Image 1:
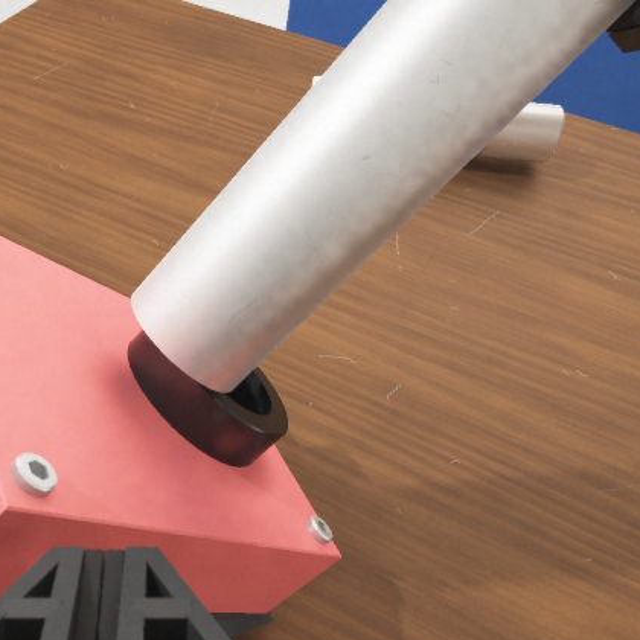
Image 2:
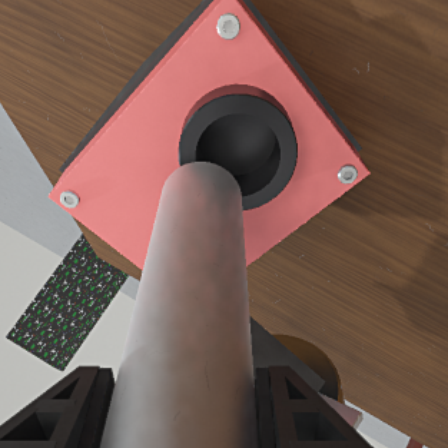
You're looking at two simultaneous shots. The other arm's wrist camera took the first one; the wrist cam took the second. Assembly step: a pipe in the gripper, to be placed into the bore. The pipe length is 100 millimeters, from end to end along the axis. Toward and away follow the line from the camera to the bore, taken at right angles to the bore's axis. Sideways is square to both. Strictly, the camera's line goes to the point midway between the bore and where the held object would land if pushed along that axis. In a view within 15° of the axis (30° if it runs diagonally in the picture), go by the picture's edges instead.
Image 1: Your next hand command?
Shift the pipe 9.4 mm to the right and 14.1 mm further from the camera. Then guide it straight in.
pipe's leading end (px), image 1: (184, 341)
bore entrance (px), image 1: (227, 367)
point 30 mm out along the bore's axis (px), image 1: (339, 256)
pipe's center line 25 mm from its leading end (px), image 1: (283, 236)
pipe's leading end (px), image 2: (201, 200)
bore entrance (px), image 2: (237, 157)
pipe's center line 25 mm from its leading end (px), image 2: (198, 242)
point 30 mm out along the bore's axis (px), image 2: (240, 204)
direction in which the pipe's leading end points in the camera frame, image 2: [0.00, -0.63, 0.78]
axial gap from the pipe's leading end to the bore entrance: 2.3 mm
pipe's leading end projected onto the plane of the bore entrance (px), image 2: (202, 197)
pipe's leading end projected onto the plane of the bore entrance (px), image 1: (176, 349)
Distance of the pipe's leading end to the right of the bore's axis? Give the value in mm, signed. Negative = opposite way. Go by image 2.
-10.7
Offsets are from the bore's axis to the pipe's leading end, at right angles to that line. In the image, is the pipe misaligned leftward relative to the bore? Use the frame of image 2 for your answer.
Yes
